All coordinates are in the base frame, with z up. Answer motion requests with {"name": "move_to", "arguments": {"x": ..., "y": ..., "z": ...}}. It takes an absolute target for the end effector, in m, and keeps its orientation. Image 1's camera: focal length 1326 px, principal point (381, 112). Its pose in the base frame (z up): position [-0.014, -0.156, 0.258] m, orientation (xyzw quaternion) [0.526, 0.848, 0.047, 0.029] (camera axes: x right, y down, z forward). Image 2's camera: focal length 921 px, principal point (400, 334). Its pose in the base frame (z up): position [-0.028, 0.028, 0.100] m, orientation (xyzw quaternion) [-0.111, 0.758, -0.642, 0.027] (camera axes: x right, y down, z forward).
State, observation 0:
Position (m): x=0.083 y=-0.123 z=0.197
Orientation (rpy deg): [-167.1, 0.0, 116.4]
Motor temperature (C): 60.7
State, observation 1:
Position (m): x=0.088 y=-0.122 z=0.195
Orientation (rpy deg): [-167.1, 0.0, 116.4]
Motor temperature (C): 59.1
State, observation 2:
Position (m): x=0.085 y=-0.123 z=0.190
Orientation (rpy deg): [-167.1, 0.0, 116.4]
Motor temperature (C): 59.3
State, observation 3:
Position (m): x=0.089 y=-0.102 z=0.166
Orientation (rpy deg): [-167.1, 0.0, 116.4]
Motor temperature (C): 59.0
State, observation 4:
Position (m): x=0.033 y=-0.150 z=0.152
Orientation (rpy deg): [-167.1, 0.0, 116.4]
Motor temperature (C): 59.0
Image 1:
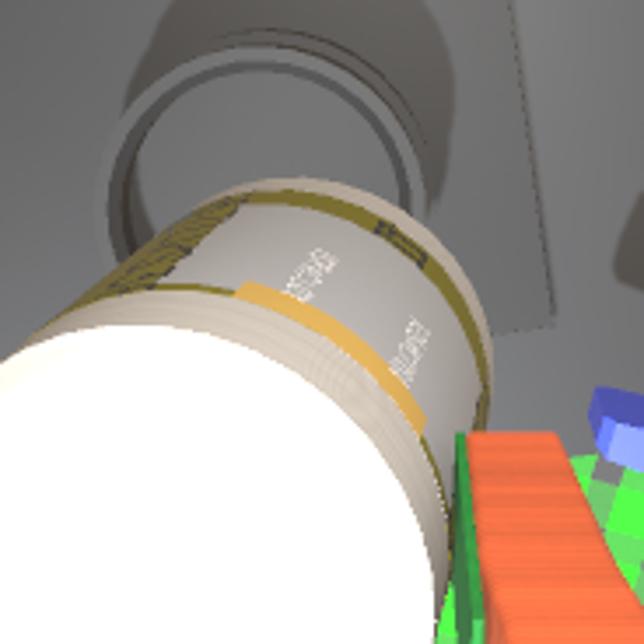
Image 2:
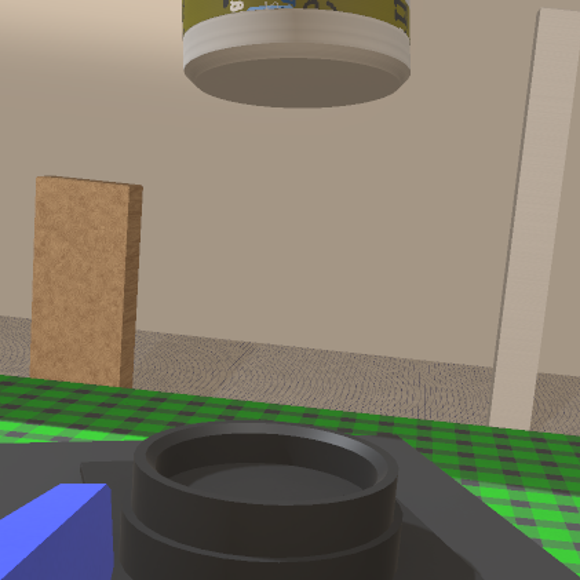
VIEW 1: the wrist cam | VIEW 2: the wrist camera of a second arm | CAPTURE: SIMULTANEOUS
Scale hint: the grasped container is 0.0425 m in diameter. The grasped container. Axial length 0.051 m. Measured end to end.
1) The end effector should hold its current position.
{"name": "move_to", "arguments": {"x": 0.033, "y": -0.150, "z": 0.152}}
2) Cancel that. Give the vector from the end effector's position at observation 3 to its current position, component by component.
x=-0.056 y=-0.048 z=-0.014
